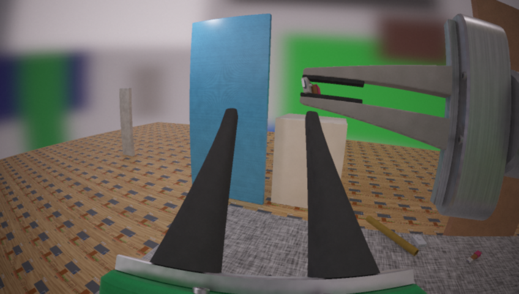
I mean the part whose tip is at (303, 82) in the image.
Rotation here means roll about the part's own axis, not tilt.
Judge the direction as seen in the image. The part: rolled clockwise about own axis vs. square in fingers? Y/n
No
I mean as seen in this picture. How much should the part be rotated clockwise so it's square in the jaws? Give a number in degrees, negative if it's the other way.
16
